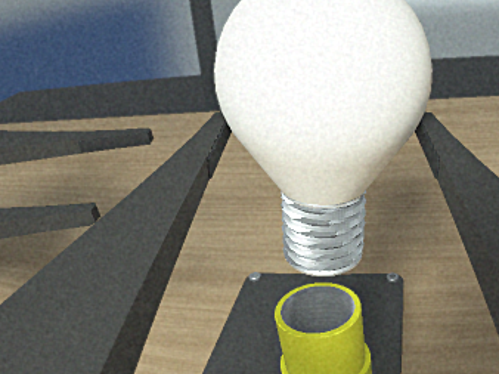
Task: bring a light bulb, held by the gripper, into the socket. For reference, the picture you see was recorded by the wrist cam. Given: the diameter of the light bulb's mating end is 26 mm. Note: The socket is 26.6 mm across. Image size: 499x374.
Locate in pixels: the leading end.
x=323, y=254

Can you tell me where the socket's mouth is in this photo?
x=317, y=308

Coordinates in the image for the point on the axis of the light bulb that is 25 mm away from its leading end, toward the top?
x=323, y=186

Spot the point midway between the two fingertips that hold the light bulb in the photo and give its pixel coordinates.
x=323, y=118

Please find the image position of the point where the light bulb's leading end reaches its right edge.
x=359, y=252

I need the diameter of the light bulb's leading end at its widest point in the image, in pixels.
73

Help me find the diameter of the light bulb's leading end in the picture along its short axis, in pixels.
42

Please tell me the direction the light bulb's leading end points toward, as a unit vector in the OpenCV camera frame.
[0.00, 0.94, 0.34]

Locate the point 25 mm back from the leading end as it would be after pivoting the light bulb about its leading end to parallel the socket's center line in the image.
x=314, y=185

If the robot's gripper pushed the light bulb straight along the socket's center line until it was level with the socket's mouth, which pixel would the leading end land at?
x=331, y=316

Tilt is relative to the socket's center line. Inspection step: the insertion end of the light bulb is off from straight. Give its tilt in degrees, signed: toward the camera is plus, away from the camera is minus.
-2°

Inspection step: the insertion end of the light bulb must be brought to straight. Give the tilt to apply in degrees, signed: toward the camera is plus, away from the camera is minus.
2°

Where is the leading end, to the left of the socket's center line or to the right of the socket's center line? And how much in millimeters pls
4.4 mm right

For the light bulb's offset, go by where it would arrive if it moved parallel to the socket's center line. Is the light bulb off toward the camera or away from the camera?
toward the camera

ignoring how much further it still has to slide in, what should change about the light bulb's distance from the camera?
make it farther

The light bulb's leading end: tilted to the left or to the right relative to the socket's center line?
Left

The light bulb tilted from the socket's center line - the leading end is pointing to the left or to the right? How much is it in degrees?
6° left

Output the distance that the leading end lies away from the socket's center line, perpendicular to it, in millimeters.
6.8
